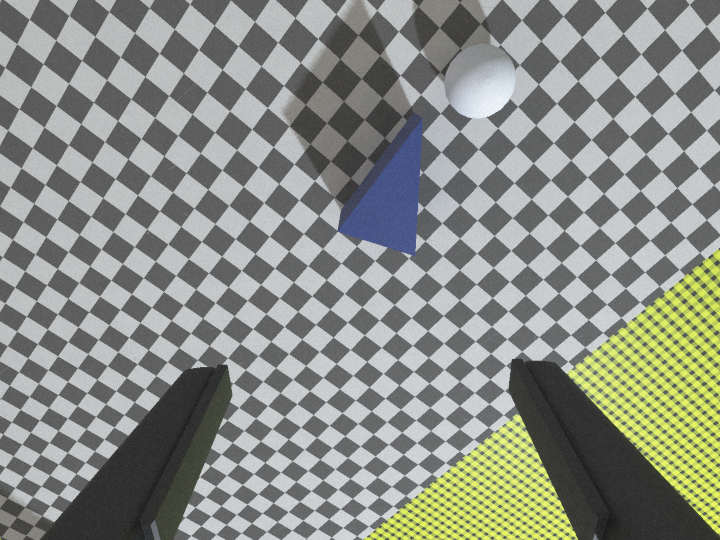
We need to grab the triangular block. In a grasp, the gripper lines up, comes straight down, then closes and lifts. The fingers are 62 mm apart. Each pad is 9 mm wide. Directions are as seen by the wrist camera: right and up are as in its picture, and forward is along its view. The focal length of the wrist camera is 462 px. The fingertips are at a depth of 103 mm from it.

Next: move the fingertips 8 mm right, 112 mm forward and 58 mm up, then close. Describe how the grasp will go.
The fingers miss it, and close on air.
